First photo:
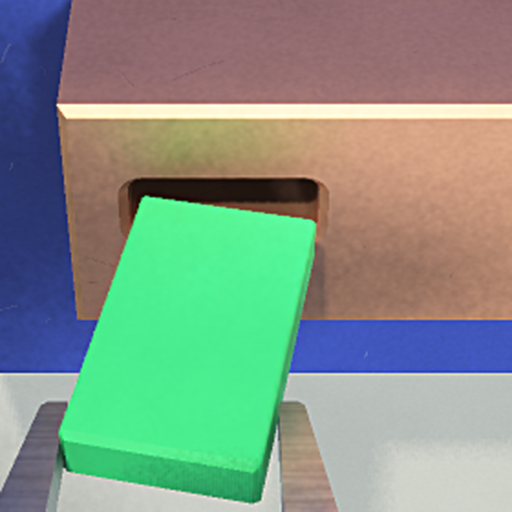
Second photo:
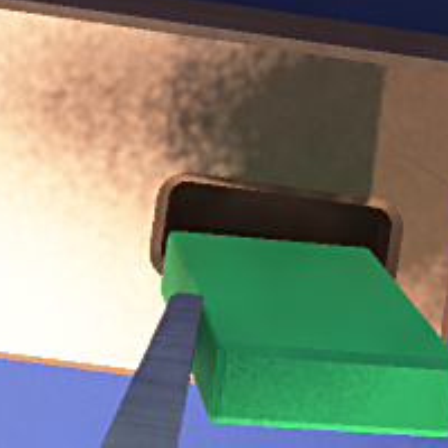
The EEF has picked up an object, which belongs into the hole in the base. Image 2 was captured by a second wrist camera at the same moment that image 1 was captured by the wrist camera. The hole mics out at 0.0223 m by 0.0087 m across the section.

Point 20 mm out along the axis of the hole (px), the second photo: [271, 296]
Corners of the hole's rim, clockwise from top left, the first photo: [126, 184], [320, 184], [317, 238], [129, 238]
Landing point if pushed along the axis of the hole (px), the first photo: [229, 199]
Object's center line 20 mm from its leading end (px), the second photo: [305, 336]
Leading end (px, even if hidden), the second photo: [265, 270]
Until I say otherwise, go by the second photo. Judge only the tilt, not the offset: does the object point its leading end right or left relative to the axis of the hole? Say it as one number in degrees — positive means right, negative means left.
-11
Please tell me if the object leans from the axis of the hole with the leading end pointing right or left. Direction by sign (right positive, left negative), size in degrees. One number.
-11
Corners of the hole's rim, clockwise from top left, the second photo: [170, 181], [394, 212], [381, 298], [157, 268]
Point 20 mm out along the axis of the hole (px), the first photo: [222, 345]
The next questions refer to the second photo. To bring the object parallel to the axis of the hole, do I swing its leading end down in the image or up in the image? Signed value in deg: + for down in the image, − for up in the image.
2
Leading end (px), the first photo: [229, 223]
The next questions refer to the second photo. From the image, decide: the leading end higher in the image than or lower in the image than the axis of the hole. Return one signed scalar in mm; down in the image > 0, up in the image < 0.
2
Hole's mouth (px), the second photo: [276, 240]
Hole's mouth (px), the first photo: [223, 211]
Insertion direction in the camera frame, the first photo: [0.00, -0.60, 0.80]
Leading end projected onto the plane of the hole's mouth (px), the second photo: [266, 259]
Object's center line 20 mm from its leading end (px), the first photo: [190, 359]
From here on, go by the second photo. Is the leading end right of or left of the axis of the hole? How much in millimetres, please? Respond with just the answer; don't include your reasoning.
Left, 1 mm
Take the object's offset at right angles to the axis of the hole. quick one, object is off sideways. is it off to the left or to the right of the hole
to the left
